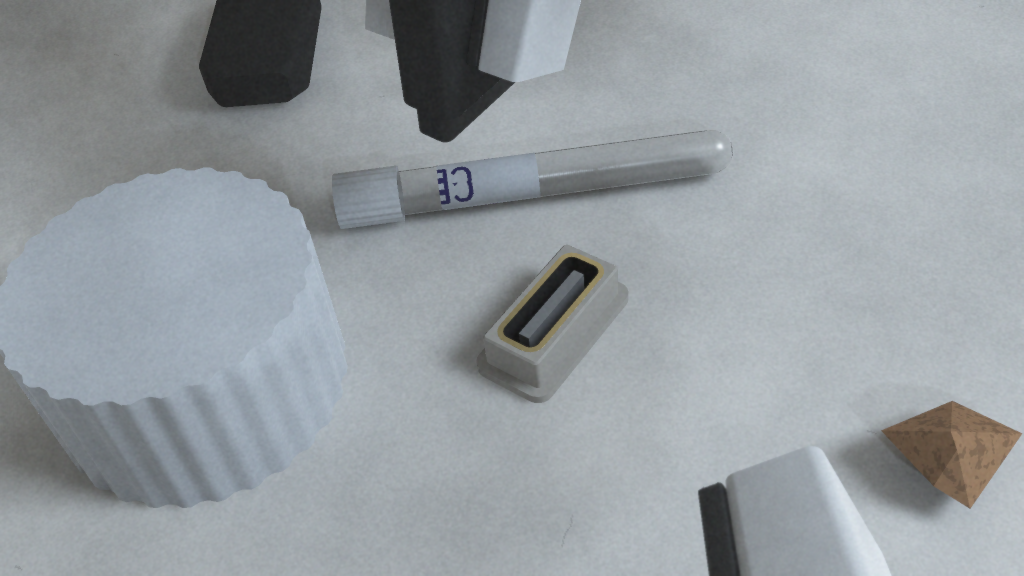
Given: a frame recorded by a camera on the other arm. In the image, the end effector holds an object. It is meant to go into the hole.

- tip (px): [469, 104]
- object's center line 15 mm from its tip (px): [463, 38]
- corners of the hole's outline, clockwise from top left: [568, 254], [602, 269], [533, 350], [499, 333]
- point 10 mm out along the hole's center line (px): [548, 264]
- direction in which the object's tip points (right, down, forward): [0.04, 0.66, 0.75]
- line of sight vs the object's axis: 51°
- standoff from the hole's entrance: 26.5 mm
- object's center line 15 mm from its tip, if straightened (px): [460, 38]
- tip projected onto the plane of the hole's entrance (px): [483, 204]
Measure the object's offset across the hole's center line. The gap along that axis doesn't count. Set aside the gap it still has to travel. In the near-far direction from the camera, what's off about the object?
It's too far from the camera.
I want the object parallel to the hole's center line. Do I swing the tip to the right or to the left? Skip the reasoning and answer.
right
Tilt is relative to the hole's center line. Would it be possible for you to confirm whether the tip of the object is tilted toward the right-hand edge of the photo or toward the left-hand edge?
It is tilted toward the left-hand edge.
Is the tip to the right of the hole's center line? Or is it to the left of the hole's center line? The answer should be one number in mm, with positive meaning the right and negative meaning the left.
-11.1
